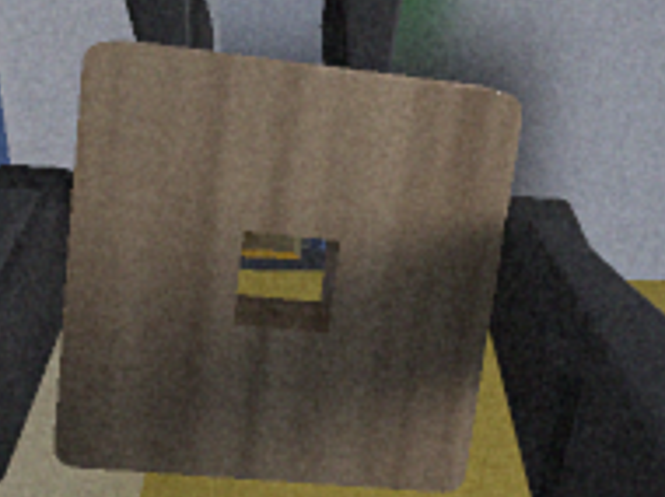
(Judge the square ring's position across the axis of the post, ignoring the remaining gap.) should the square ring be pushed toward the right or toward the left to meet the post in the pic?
toward the left
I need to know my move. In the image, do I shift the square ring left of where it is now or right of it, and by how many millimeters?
Left of it, 2 mm
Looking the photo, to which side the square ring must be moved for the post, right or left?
Left
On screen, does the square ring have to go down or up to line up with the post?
Up
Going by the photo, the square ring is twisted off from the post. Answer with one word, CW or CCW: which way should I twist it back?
CCW
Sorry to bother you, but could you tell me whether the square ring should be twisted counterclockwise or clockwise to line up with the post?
Counterclockwise
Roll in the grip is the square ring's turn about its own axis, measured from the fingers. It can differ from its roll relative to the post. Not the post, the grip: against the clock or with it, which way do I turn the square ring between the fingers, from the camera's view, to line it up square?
against
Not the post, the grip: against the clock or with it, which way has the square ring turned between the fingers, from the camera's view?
with
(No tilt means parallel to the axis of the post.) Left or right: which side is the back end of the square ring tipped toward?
Right
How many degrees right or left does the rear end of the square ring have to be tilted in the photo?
3° left.
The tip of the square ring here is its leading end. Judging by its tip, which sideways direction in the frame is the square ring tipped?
Left
